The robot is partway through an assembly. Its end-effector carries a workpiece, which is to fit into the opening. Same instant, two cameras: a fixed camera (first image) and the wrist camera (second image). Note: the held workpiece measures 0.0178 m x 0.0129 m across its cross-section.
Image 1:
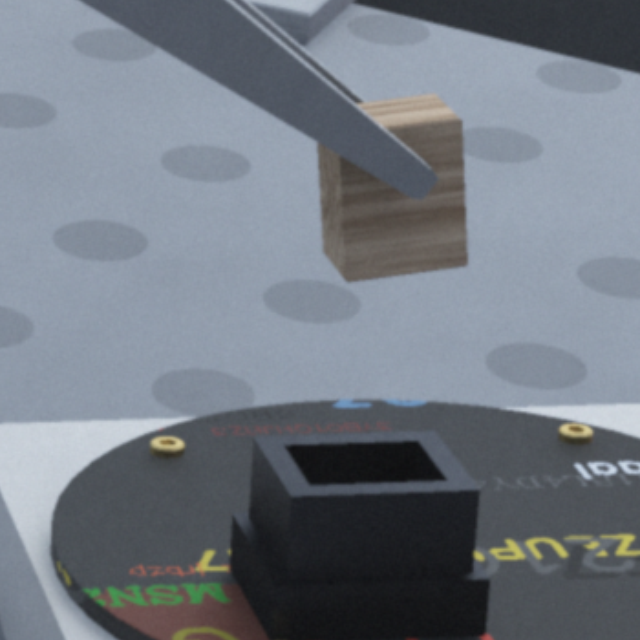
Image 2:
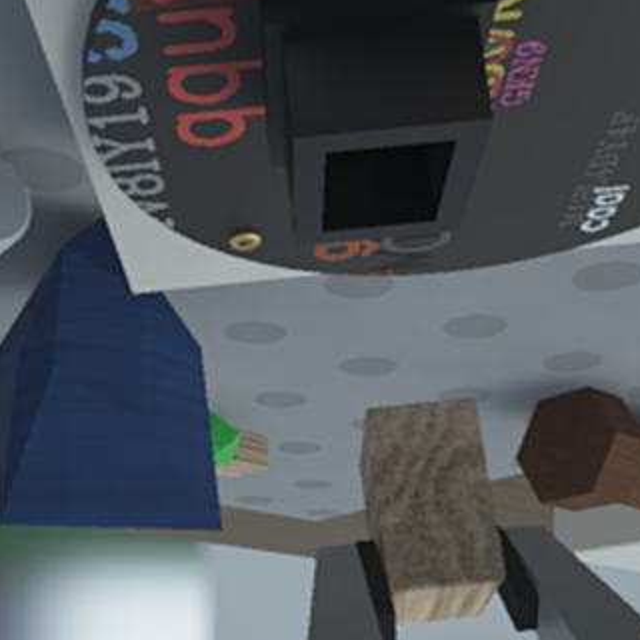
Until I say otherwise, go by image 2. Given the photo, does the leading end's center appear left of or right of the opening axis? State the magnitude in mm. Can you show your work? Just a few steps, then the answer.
Leading end at (413, 431), opening at (384, 189)
Gap along the axis ≈ 31.1 mm
Pushed straight in, it lands at (383, 198)
Its miss has a component of 2.1 px left
Scale that way ≈ 7.93 px/mm
Offset = 2.1 / 7.93 = 0.3 mm
Answer: 0.3 mm left
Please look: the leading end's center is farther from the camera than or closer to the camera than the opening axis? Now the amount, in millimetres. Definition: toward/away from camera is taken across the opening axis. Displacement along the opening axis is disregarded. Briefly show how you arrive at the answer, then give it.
Image 2: leading end at (413, 431), opening at (384, 189)
Image 1: leading end at (395, 260), opening at (364, 462)
Let g be the gap along the axis, d the offset away from image 2's camera, and s the offset to the right in image 2
s ≈ -0.3 mm
In image 2 it looks 28.7 mm out along the axis: 0.89 g + 0.46 d = 28.7
In image 1 it looks 2.2 mm across the axis (right is positive): 0.91 d - 0.41 s = 2.2
Solving: g = 31.1 mm, d = 2.3 mm
Answer: 2.3 mm farther
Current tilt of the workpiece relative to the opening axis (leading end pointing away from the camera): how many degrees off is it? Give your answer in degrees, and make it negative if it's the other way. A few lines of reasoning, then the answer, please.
If it were straight, the workpiece would be seen about 75° from end-on
It's seen about 68° from end-on
Its tail end leans 75 - 68 = 7° closer to the camera, so its leading end points farther from the camera
Answer: +7
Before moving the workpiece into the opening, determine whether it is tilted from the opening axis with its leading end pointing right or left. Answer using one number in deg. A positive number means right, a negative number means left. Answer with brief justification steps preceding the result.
Leading end at (413, 431)
20 mm back along its center line: (436, 587)
If it were straight, that would be at (433, 591)
The difference has a component of 3.3 px right
At about 8.42 px/mm, that's 3.3 / 8.42 = 0.4 mm
Its tail end leans asin(0.4 / 20) = 1° that way, so its leading end points left
Answer: -1
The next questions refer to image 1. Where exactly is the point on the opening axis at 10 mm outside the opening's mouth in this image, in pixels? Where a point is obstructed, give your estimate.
(369, 398)
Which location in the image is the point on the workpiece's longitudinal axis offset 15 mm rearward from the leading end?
(390, 161)
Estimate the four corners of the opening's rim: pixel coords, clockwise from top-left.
(283, 445), (418, 440), (448, 480), (309, 485)
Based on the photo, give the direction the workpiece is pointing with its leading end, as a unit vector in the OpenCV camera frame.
[0.09, 0.94, 0.34]
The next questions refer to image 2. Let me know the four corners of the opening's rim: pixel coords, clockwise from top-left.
(324, 152), (457, 139), (436, 221), (321, 232)
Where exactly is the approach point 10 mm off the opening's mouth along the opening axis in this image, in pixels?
(394, 263)
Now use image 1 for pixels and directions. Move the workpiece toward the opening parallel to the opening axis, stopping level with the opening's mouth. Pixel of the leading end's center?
(380, 462)
